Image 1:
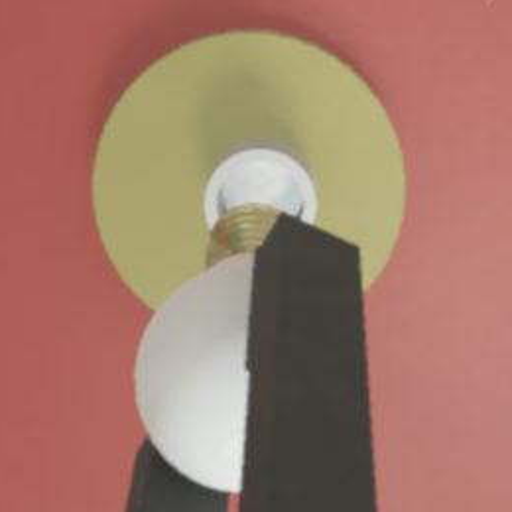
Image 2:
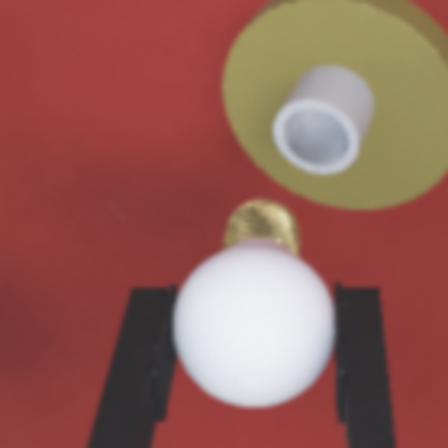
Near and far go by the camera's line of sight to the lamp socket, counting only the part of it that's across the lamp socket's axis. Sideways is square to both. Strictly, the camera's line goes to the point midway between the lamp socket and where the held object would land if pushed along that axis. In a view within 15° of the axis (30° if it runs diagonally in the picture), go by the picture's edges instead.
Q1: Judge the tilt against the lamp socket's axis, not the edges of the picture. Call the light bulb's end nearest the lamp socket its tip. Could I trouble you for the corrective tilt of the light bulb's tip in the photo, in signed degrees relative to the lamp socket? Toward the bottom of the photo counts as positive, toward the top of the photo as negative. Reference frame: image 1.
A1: +19°

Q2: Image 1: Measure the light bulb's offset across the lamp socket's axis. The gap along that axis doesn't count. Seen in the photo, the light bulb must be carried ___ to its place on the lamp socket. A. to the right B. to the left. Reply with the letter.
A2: B

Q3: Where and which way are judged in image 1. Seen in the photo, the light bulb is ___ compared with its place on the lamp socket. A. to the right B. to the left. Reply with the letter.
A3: A

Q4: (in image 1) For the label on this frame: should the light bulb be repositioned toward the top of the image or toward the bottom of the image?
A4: Bottom

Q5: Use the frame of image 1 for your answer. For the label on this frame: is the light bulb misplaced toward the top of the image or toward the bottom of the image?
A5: Top

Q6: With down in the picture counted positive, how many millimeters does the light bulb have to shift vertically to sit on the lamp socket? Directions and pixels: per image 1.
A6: 0.8 mm
